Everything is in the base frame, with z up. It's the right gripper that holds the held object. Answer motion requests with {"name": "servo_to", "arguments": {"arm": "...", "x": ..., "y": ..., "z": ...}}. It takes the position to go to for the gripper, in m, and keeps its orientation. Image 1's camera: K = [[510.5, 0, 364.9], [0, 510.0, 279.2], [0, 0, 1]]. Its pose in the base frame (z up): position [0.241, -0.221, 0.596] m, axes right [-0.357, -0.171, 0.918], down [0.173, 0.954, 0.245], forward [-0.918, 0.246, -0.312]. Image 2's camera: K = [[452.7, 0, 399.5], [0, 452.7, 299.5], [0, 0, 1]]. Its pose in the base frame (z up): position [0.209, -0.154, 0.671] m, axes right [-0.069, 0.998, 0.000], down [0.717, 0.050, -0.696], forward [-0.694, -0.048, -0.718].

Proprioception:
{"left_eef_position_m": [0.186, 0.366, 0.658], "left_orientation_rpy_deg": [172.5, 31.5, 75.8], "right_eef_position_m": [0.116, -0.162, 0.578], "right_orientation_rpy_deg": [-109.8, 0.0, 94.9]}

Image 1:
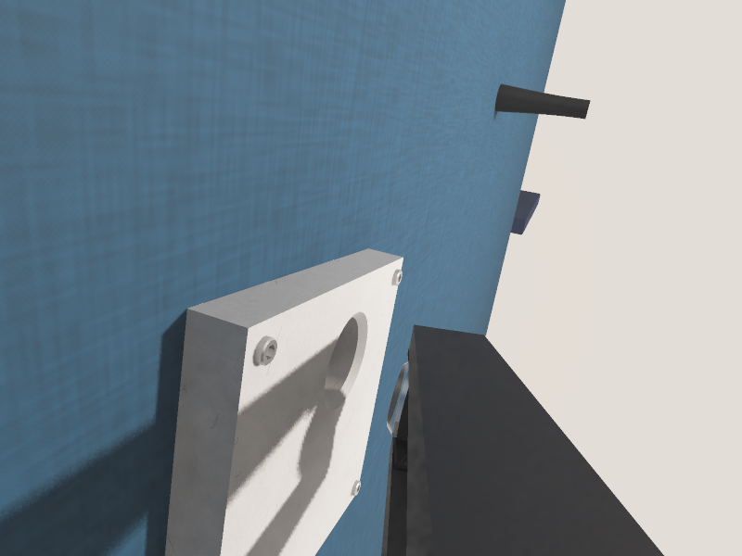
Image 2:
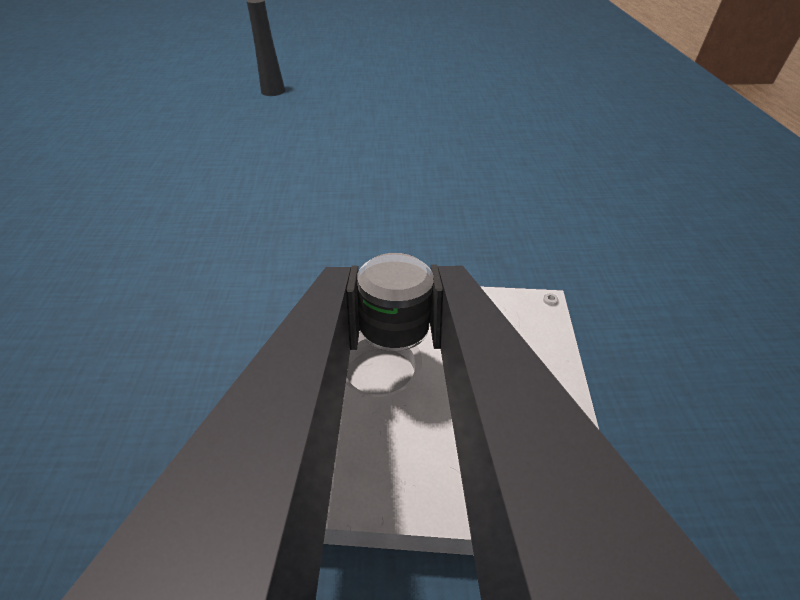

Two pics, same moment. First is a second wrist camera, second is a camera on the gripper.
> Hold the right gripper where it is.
{"name": "servo_to", "arguments": {"arm": "right", "x": 0.116, "y": -0.162, "z": 0.578}}

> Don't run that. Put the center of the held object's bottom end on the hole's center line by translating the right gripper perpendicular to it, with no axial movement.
{"name": "servo_to", "arguments": {"arm": "right", "x": 0.116, "y": -0.167, "z": 0.578}}
